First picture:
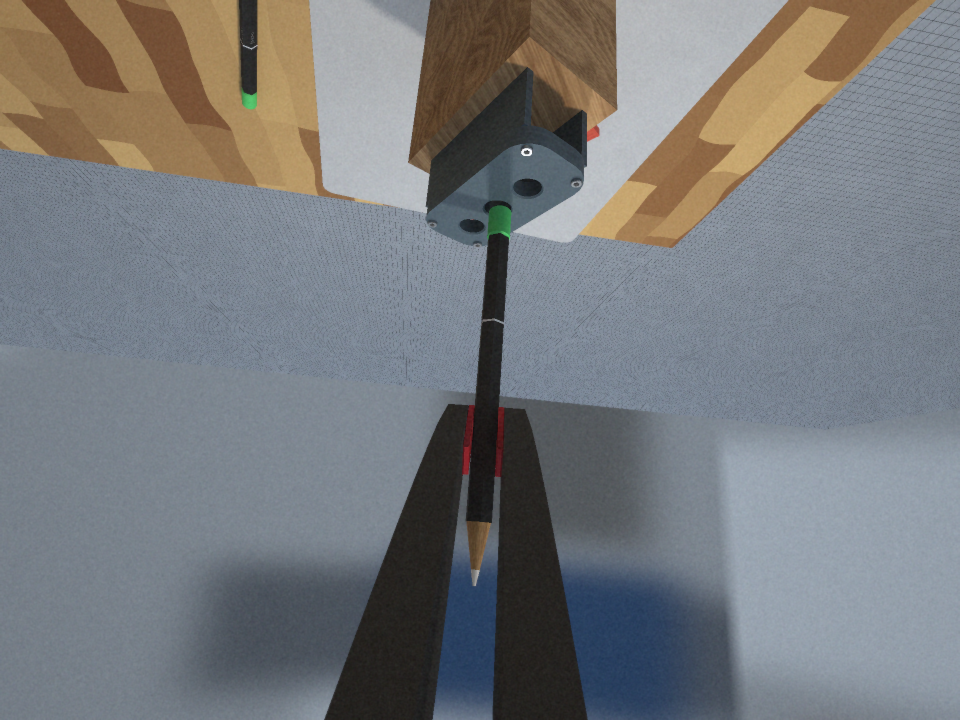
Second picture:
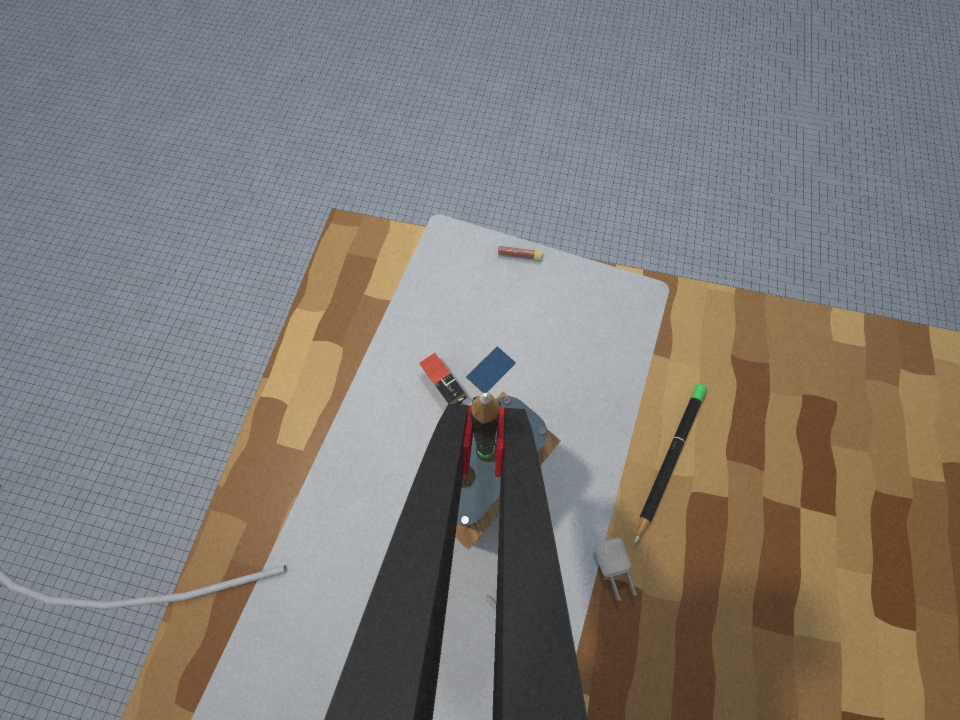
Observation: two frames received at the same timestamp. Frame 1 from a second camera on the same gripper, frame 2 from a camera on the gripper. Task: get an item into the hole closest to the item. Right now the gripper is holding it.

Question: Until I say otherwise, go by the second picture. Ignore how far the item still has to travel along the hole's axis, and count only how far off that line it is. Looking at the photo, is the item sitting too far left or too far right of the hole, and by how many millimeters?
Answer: Too far left, 1.2 mm
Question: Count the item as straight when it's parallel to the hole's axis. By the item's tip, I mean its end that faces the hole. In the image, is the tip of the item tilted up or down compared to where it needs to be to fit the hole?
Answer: up
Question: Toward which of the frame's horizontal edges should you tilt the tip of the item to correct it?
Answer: Toward the bottom edge
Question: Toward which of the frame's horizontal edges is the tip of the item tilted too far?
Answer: Toward the top edge
